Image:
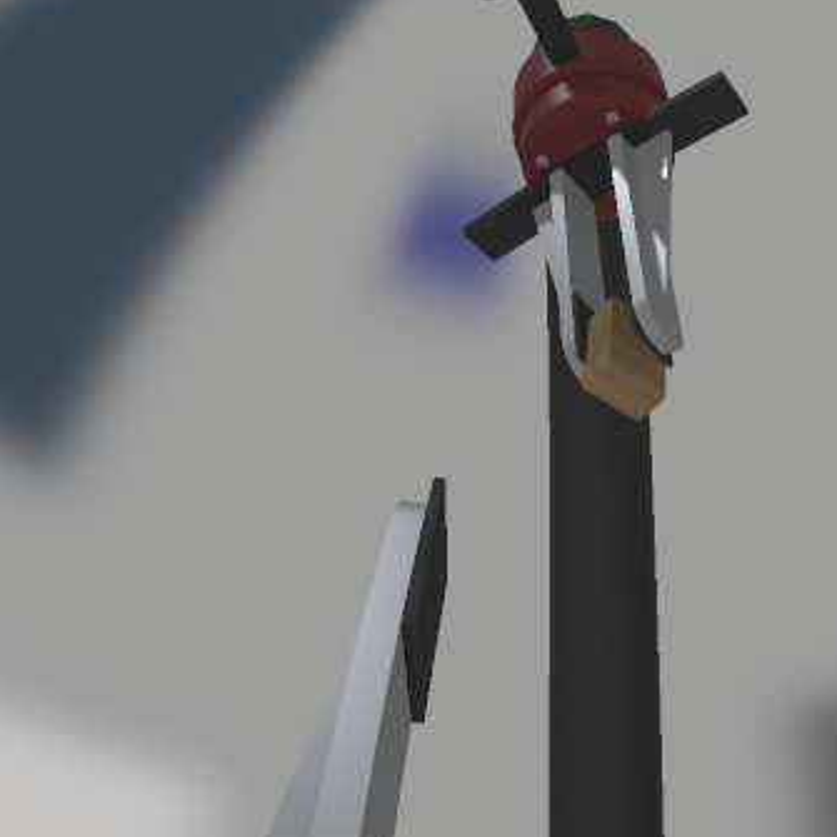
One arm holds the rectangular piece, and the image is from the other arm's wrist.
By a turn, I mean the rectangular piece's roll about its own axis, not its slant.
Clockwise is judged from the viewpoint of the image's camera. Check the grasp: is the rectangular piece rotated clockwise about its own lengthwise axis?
no
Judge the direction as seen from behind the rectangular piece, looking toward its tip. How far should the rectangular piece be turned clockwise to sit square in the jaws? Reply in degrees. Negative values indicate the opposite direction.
-18
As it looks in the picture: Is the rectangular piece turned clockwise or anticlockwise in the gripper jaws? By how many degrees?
18° anticlockwise
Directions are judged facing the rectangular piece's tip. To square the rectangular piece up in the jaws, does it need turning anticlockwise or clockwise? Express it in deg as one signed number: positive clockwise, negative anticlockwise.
18
